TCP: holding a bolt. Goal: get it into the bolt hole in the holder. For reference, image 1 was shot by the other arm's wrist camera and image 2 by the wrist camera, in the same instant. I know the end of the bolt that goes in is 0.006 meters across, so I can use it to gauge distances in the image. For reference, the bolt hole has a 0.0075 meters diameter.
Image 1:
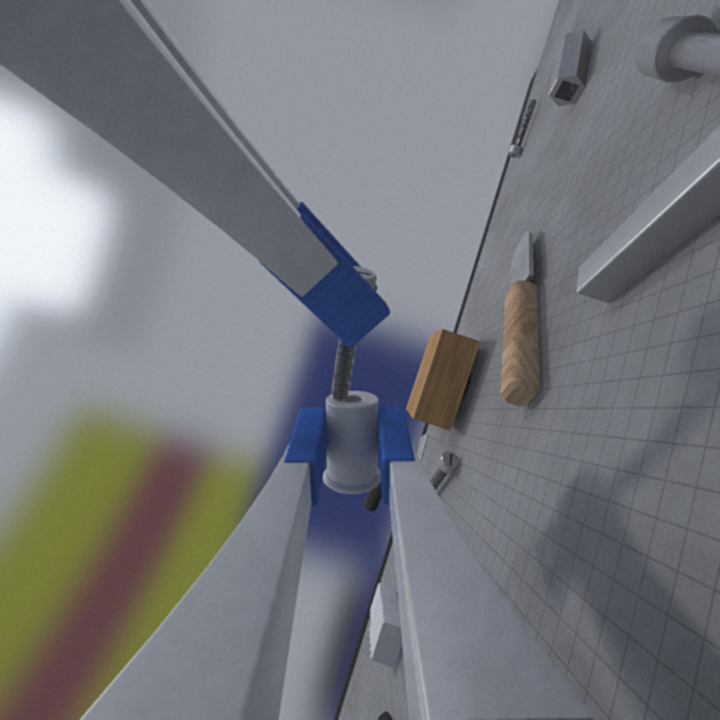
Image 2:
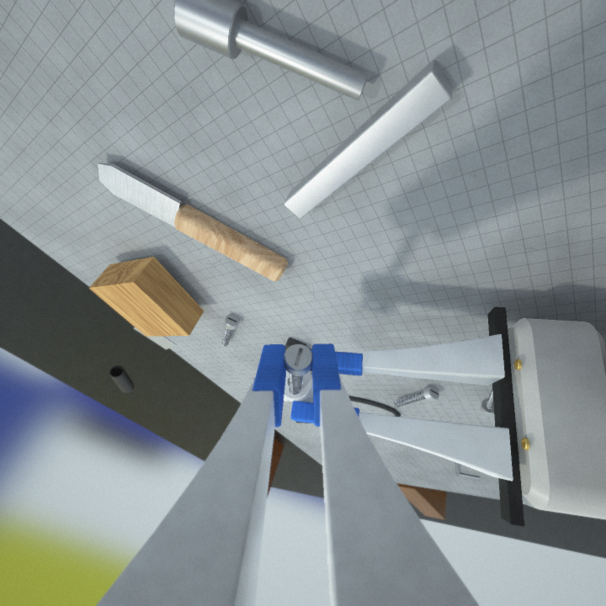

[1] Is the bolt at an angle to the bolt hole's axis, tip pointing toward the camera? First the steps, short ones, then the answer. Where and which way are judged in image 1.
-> Tip at (339, 396)
10 mm back along its center line: (342, 372)
If it were straight, that would be at (339, 368)
The difference has a component of 2.3 px toward the camera
At about 0.77 px/mm, that's 2.3 / 0.77 = 3.0 mm
Its rear end leans asin(3.0 / 10) = 17° that way, so its tip points away from the camera
Answer: no
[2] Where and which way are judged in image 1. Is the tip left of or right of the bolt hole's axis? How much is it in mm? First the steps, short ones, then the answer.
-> Tip at (339, 396), bolt hole at (352, 398)
Gap along the axis ≈ 1.0 mm
Pushed straight in, it lands at (339, 399)
Its miss has a component of 12.9 px left
Scale that way ≈ 2.91 px/mm
Offset = 12.9 / 2.91 = 4.4 mm
Answer: left, 4.4 mm
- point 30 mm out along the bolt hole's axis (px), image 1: (352, 311)
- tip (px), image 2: (294, 389)
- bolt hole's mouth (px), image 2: (295, 381)
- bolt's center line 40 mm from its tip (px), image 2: (298, 361)
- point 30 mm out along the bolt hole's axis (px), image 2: (275, 367)
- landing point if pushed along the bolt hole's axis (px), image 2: (295, 389)
